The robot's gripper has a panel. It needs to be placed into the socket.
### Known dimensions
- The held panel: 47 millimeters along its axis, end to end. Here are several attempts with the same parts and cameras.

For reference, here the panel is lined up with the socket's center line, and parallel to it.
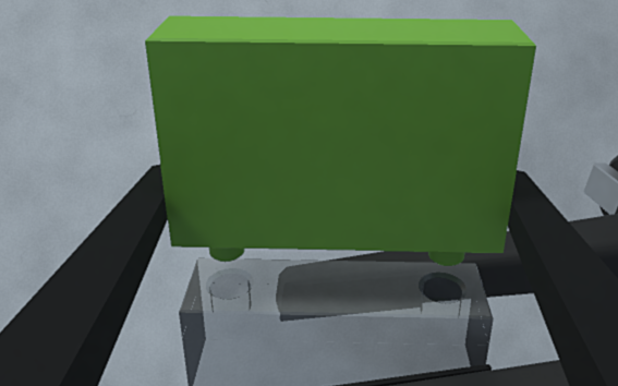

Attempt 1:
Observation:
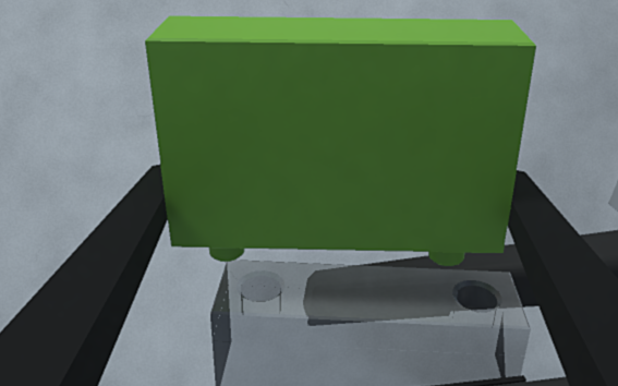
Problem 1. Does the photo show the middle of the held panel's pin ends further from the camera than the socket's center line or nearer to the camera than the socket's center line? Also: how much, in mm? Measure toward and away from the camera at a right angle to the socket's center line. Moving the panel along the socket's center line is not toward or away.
further, 1.5 mm
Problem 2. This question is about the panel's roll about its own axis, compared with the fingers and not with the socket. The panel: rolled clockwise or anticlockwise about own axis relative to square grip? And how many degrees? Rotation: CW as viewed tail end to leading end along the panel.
0°
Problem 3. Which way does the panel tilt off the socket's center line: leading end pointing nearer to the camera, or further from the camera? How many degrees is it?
further, 1°
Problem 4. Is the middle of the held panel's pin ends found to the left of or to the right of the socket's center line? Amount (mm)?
left, 6.9 mm
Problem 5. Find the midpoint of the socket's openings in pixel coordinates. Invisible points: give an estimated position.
(368, 290)
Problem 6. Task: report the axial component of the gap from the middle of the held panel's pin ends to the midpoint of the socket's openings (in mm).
7.2 mm

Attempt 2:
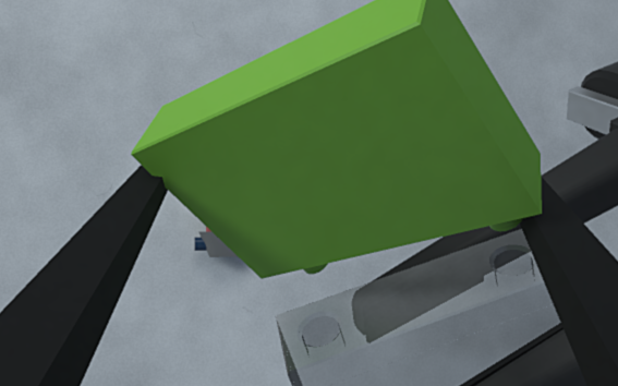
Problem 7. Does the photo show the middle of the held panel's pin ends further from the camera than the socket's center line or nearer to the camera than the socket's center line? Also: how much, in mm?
0.0 mm
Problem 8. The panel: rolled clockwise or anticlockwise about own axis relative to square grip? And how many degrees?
clockwise, 15°
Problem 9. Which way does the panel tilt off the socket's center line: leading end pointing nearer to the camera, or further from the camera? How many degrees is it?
further, 3°
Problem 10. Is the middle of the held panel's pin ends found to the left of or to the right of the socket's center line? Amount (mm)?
left, 0.1 mm
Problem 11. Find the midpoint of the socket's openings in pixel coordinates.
(417, 293)
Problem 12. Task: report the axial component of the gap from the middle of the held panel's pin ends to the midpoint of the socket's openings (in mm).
14.3 mm

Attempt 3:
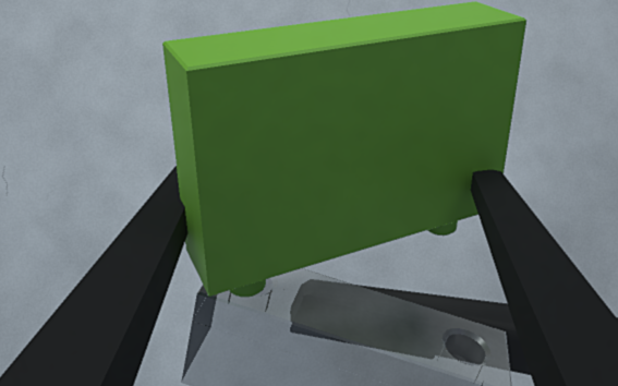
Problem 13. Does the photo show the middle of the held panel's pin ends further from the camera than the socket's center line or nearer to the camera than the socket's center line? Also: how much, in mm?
further, 5.3 mm
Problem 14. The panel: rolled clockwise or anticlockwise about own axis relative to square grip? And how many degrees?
anticlockwise, 28°
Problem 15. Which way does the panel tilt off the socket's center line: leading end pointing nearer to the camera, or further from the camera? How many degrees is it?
further, 4°
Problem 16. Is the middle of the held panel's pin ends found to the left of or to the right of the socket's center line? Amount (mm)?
left, 4.9 mm
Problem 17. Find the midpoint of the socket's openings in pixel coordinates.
(358, 312)
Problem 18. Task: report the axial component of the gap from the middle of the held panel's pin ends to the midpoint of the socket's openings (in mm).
8.6 mm

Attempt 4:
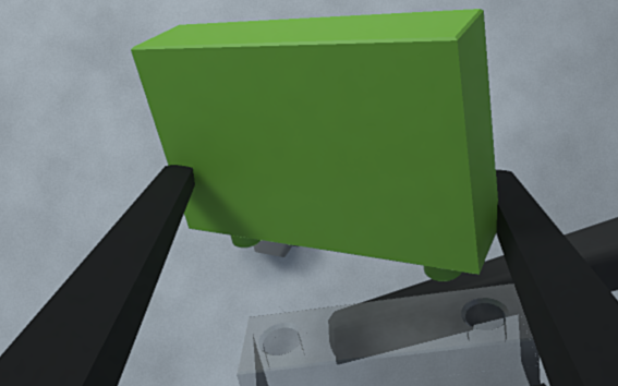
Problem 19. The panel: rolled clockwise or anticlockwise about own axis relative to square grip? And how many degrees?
clockwise, 26°
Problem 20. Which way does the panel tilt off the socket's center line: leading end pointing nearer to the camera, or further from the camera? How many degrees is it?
0°
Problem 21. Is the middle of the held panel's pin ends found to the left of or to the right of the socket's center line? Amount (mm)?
left, 5.9 mm
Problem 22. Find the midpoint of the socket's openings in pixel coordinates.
(381, 326)
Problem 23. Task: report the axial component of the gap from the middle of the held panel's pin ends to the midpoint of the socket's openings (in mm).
20.1 mm

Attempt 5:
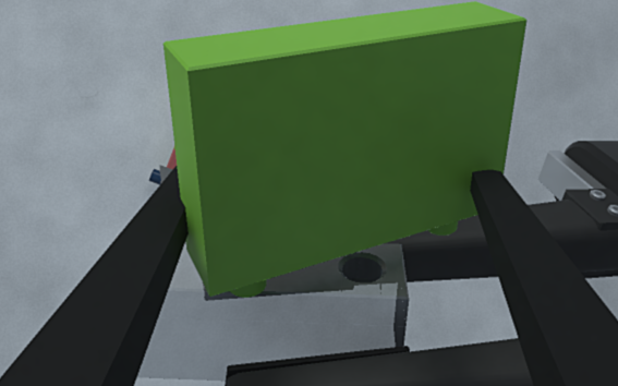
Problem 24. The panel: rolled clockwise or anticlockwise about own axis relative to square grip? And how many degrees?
anticlockwise, 28°
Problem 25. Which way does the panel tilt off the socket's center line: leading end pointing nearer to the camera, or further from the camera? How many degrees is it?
nearer, 1°
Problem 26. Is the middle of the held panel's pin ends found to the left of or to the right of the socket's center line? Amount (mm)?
right, 19.6 mm
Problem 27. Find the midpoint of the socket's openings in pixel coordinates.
(253, 263)
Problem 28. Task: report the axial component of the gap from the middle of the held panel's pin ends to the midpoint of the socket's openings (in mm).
2.3 mm

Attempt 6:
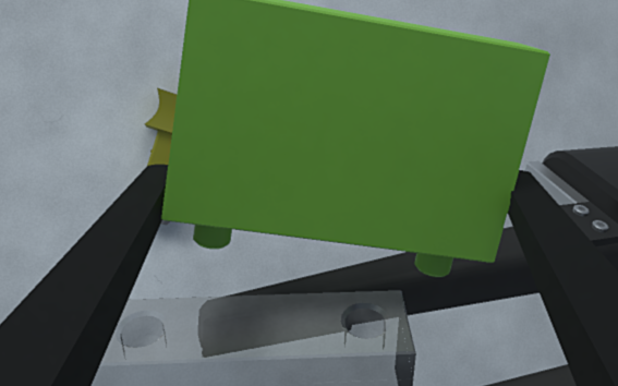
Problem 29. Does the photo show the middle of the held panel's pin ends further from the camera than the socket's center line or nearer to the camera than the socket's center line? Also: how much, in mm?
further, 4.6 mm
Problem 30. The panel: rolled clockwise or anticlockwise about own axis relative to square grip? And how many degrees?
anticlockwise, 7°
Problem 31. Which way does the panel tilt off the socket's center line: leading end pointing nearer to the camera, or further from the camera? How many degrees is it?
nearer, 13°
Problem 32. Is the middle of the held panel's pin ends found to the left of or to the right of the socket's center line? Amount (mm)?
right, 14.0 mm
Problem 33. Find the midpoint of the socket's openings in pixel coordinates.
(254, 324)
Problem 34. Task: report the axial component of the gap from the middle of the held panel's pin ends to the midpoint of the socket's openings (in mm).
12.6 mm
